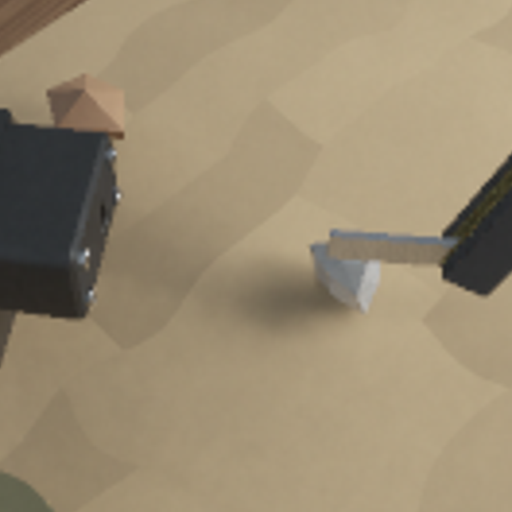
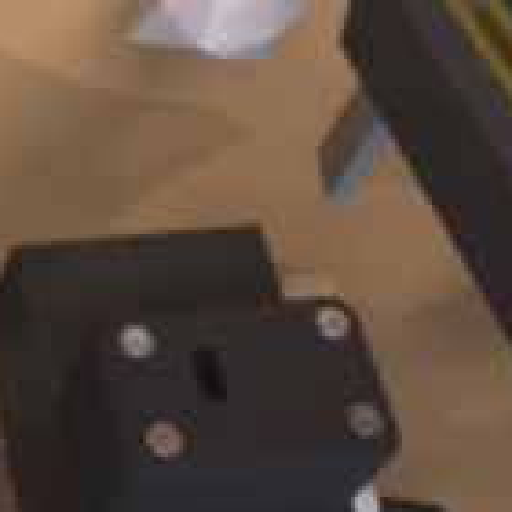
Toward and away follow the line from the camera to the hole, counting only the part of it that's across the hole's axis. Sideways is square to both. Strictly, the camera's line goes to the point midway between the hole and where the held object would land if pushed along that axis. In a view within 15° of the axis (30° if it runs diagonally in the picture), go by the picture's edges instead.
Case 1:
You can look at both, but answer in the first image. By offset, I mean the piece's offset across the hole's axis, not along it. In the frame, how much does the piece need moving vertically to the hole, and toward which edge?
1.5 mm, toward the top edge
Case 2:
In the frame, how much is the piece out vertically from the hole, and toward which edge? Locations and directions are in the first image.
1.5 mm, toward the bottom edge
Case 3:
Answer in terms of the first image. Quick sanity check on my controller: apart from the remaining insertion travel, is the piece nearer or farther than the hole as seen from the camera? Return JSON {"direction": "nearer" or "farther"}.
{"direction": "farther"}
